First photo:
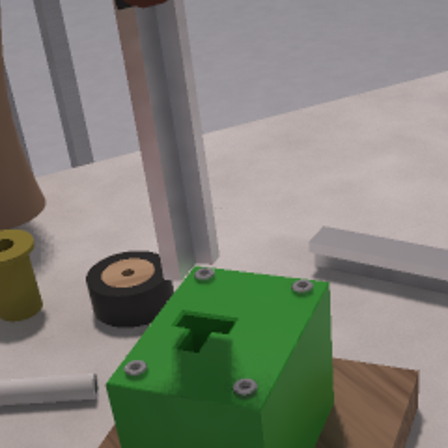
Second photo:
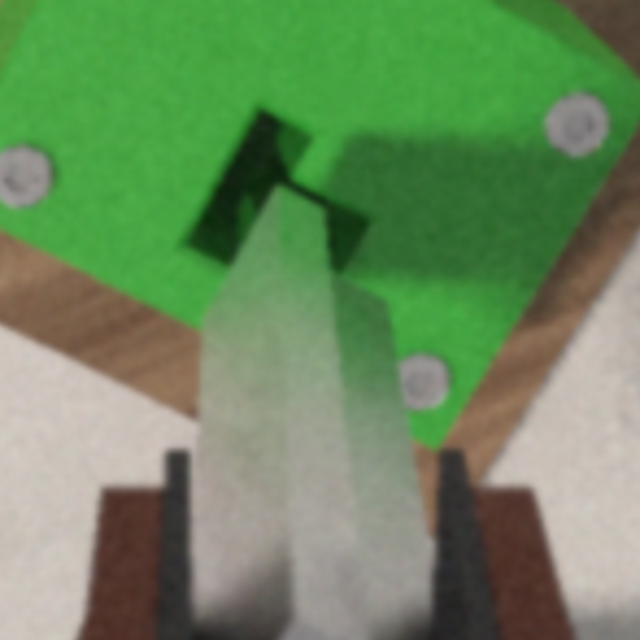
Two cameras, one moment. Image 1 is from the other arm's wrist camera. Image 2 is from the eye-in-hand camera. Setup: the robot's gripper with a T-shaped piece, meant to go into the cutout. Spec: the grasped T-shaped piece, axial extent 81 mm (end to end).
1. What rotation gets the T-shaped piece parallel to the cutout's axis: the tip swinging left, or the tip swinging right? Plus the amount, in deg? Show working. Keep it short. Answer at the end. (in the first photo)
Tip at (183, 267)
50 mm back along its center line: (146, 44)
If it were straight, that would be at (149, 49)
The difference has a component of 2.4 px left
At about 5.06 px/mm, that's 2.4 / 5.06 = 0.5 mm
Its rear end leans asin(0.5 / 50) = 1° that way, so its tip points right
Final answer: Left, 1 degree
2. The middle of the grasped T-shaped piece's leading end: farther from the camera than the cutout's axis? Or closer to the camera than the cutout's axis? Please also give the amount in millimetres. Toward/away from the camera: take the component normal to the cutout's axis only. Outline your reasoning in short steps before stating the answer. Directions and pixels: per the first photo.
The first photo: tip at (183, 267), cutout at (198, 331)
The second photo: tip at (307, 287), cutout at (290, 215)
Let g be the gap along the axis, d the offset away from the first photo's camera, and s the offset to the right in the first photo
s ≈ -1.0 mm
In the first photo it looks 15.3 mm out along the axis: 0.82 g + 0.58 d = 15.3
In the second photo it looks -0.7 mm across the axis (right is positive): -0.94 d + 0.35 s = -0.7
Solving: g = 18.4 mm, d = 0.4 mm
Final answer: Farther, 0.4 mm
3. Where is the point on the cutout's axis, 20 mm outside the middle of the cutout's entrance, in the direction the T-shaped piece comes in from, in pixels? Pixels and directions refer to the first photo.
(187, 261)
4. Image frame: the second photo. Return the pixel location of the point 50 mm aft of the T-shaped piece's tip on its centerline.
(325, 528)
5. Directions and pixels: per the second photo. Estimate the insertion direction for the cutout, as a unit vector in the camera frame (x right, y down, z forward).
[-0.07, -0.43, 0.90]
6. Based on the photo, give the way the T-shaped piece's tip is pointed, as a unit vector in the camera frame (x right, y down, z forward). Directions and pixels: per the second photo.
[0.01, -0.44, 0.90]
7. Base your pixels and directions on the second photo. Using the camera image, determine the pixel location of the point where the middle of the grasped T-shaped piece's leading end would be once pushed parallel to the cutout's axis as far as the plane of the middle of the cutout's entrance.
(286, 226)
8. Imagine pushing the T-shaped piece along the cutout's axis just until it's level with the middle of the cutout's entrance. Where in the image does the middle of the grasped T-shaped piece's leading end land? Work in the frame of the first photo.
(194, 331)
